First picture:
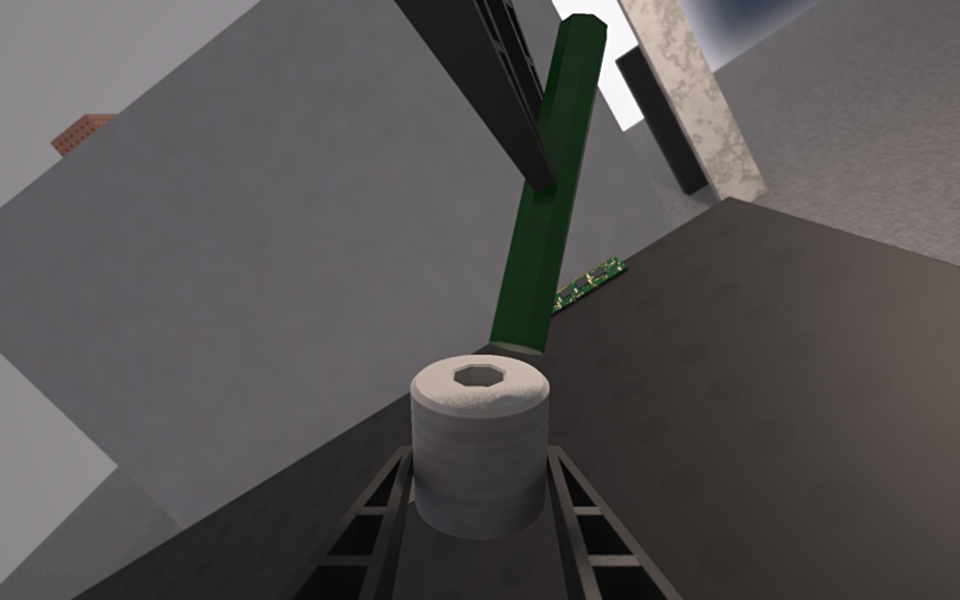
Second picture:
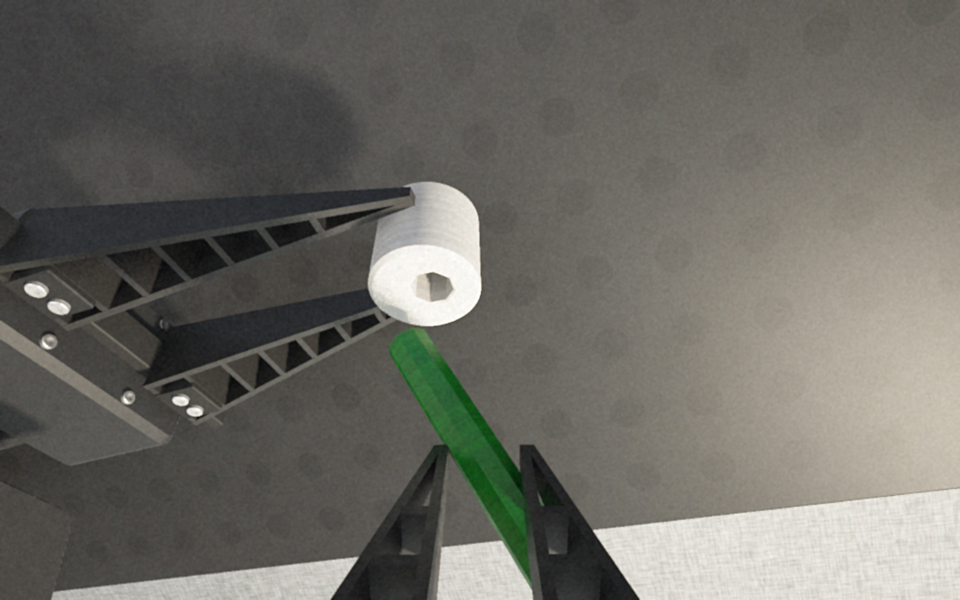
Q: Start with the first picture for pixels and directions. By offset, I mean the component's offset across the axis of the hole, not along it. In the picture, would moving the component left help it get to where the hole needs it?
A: Yes

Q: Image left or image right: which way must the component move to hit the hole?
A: Image left

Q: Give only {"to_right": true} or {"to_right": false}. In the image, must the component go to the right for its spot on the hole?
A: {"to_right": false}

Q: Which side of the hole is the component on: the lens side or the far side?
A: the lens side

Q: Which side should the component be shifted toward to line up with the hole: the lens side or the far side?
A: the far side

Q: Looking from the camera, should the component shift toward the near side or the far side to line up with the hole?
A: Far side

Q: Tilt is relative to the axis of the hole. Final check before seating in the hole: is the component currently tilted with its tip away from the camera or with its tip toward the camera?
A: It is tilted with its tip 28° toward the camera.

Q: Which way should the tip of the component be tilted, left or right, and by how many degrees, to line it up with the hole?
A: Right, 12 degrees
